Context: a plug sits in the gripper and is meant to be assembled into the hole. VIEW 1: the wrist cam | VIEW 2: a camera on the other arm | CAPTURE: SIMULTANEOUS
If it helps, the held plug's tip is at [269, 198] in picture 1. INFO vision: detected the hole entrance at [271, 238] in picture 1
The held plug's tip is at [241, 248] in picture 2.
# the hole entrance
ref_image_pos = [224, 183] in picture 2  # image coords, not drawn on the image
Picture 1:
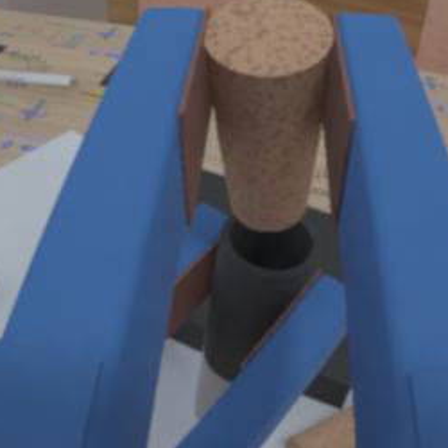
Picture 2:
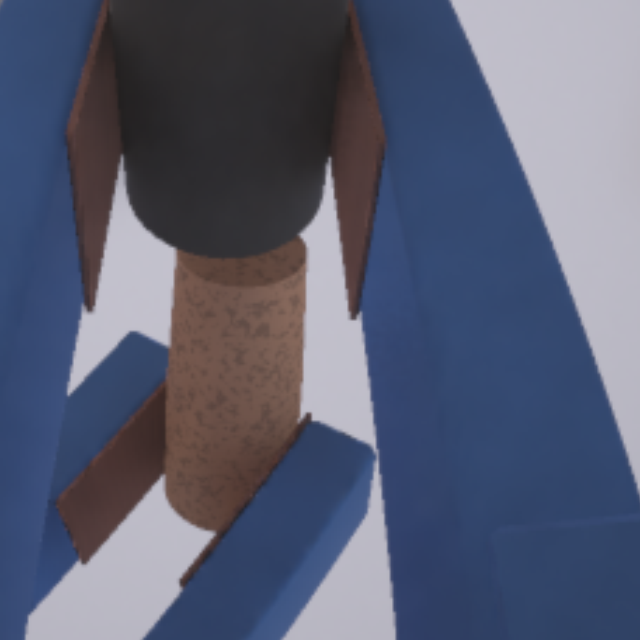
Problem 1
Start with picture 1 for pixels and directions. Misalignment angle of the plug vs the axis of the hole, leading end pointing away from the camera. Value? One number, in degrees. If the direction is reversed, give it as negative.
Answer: 16

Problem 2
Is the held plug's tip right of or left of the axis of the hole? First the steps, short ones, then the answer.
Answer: Leading end at [269, 198], hole at [271, 238]
Gap along the axis ≈ 10.7 mm
Pushed straight in, it lands at [261, 235]
Its miss has a component of 10.9 px left
Scale that way ≈ 4.66 px/mm
Offset = 10.9 / 4.66 = 2.3 mm
Answer: left

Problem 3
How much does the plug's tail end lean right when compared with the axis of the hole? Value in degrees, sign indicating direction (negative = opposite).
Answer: -7
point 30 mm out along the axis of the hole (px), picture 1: [298, 123]
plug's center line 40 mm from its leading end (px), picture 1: [268, 47]
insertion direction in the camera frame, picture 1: [-0.14, 0.84, 0.53]
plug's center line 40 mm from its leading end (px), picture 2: [229, 471]
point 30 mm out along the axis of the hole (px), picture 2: [221, 331]
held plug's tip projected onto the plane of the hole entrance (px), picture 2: [244, 188]
